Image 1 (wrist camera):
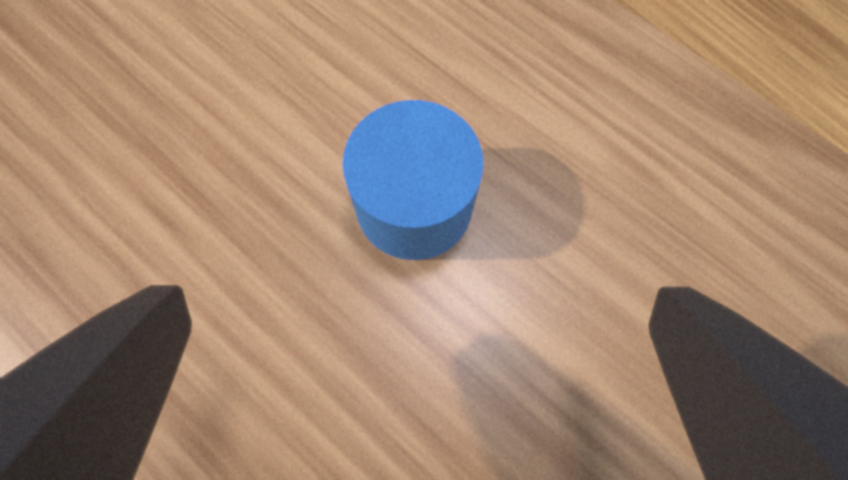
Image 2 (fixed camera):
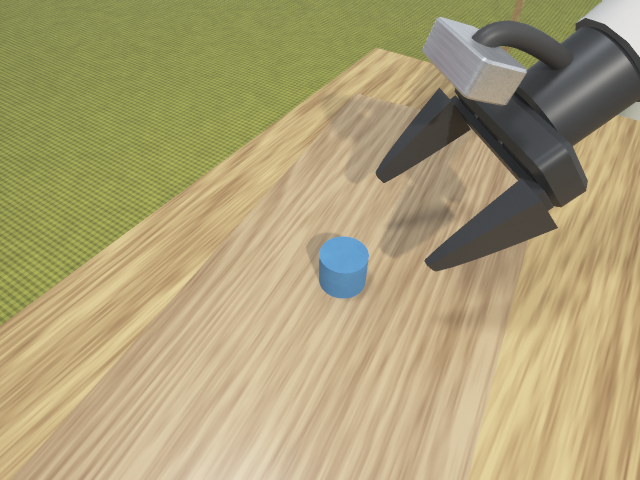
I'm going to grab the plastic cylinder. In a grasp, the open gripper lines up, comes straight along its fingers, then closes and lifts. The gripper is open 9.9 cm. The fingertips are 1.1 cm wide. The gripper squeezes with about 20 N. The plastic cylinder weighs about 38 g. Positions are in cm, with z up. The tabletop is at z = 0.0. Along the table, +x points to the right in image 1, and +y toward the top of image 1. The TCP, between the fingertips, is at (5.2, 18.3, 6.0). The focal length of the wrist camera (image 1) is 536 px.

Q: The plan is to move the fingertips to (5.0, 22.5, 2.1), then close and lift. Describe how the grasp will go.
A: It's held firmly, and lifts cleanly.

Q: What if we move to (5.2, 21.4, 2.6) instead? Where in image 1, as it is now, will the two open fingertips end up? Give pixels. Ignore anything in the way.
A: (250, 222) and (591, 223)

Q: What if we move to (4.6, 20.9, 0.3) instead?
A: (251, 261) and (552, 262)

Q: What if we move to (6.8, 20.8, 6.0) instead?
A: (274, 195) and (709, 197)

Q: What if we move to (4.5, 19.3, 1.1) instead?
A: (237, 303) and (562, 304)

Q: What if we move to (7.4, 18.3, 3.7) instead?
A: (314, 323) and (702, 324)

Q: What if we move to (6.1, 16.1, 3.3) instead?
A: (257, 414) and (656, 415)

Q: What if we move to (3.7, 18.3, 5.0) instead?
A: (142, 313) and (571, 315)

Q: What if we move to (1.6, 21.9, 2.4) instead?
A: (134, 209) and (468, 211)
